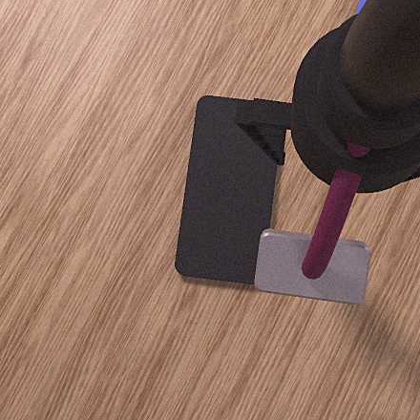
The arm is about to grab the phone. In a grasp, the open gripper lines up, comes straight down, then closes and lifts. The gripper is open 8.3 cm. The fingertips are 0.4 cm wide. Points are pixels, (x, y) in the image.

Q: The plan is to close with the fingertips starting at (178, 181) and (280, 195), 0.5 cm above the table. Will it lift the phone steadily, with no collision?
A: Yes.
